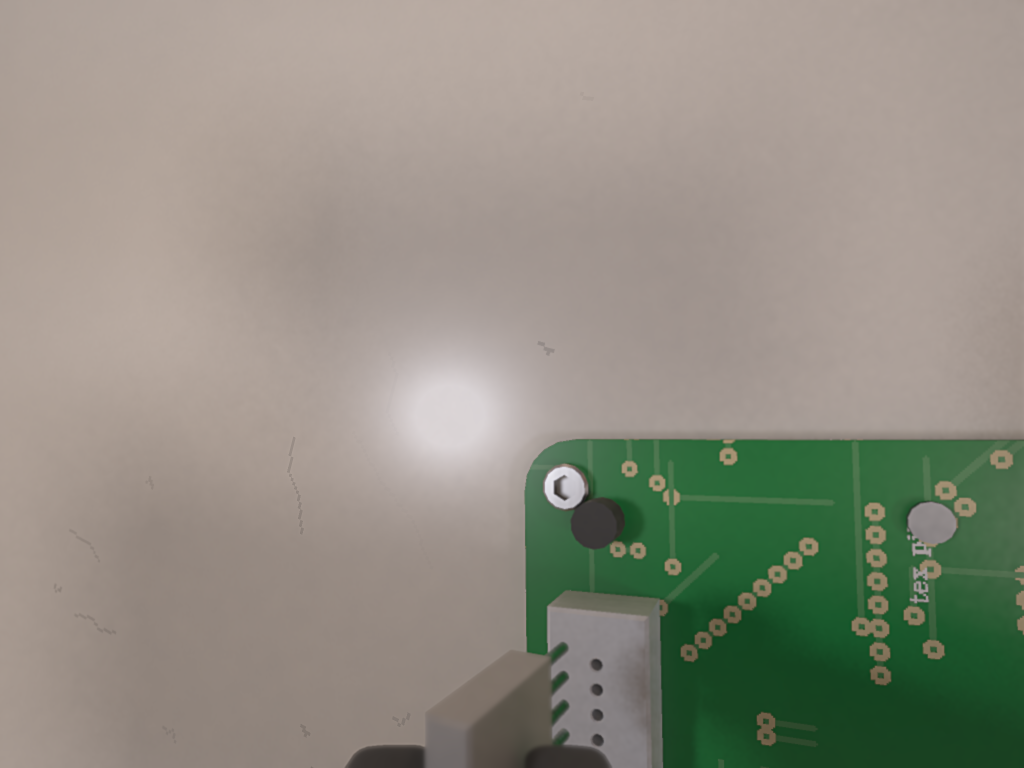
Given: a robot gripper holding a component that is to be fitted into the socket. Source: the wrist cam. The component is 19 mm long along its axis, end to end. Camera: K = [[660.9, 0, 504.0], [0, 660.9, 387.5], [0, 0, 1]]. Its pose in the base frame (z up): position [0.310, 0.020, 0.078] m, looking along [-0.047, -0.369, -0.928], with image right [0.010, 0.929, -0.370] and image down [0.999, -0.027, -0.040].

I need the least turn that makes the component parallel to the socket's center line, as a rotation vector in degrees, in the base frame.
[-6, -1, 0]

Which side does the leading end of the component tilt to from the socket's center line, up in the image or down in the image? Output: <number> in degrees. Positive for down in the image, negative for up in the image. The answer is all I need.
-1.4

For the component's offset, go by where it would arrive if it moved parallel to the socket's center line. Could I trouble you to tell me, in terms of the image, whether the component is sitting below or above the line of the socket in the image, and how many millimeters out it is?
Above, 5.1 mm

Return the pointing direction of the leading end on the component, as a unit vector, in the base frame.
[-0.02, 0.11, -0.99]

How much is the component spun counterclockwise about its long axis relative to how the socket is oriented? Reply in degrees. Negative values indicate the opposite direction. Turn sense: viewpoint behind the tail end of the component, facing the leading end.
-0.6

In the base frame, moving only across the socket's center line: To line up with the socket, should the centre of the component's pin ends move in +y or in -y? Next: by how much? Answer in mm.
0.4 mm +y

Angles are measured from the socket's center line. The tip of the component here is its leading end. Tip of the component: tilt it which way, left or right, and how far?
6.1° to the left

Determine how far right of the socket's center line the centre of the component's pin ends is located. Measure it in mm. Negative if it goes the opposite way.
-0.4

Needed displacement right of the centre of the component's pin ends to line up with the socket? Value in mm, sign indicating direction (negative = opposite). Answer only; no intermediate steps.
+0.4
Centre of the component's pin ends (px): (564, 705)
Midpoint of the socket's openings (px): (597, 715)
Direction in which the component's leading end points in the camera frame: [0.47, 0.01, 0.88]
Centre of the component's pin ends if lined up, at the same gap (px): (569, 765)
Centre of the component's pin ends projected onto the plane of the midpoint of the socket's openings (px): (592, 664)
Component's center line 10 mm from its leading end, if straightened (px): (525, 759)
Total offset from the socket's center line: 5.1 mm
